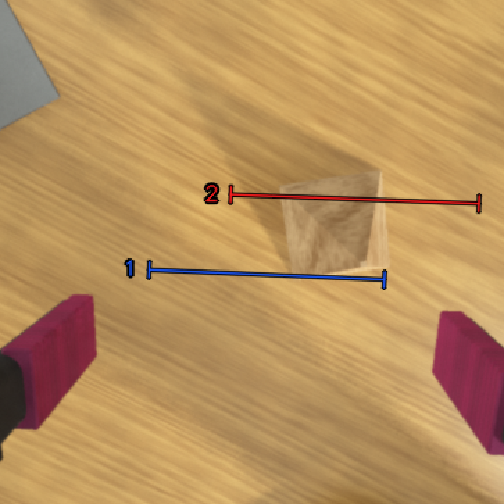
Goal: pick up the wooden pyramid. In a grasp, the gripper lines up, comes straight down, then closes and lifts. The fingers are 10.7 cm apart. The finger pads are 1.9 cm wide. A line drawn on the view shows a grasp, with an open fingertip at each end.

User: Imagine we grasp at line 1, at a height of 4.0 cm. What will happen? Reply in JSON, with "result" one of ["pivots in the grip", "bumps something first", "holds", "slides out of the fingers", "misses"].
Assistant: {"result": "holds"}
